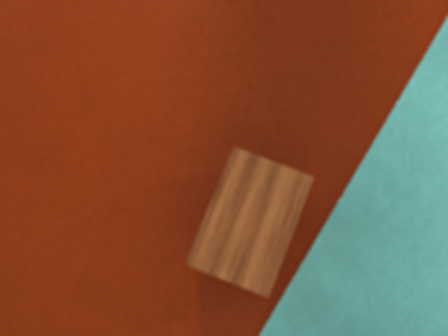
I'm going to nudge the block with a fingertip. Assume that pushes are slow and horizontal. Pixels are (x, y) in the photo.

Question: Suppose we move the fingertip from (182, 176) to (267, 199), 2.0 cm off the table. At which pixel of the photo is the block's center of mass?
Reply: (251, 223)

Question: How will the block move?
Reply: It slides, and turns clockwise by about 40° (seen from above).
